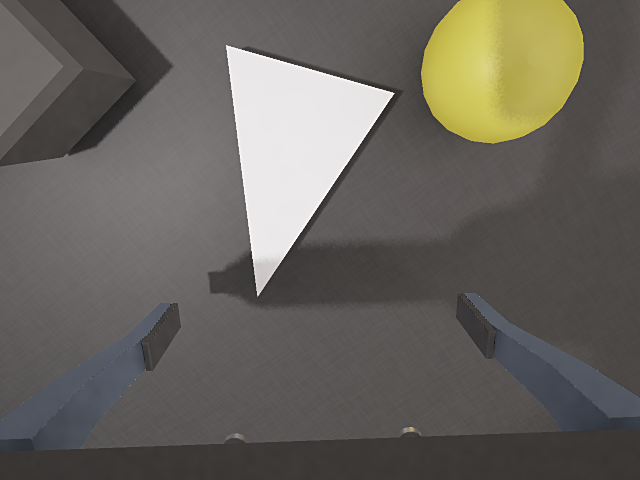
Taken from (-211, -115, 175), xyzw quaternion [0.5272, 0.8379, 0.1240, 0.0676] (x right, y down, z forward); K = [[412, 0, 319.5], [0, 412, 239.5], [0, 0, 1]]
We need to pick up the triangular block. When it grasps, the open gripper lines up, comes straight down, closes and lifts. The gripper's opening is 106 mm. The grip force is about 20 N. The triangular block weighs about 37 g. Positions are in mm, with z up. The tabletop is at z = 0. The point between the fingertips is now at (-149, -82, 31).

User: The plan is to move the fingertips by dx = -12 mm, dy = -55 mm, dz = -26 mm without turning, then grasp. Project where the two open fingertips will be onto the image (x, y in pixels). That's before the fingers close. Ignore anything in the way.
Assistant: (85, 212) and (338, 204)

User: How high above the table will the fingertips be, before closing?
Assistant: 5 mm

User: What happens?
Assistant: It's held firmly, and lifts cleanly.

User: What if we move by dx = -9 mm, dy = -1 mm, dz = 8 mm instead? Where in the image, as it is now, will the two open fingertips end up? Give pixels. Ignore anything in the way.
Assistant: (179, 303) and (473, 293)

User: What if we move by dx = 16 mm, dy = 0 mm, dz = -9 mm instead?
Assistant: (172, 336) and (429, 328)

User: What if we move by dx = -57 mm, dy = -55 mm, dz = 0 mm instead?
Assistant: (84, 108) and (404, 99)

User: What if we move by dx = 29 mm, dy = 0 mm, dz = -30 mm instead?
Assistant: (178, 335) and (403, 328)
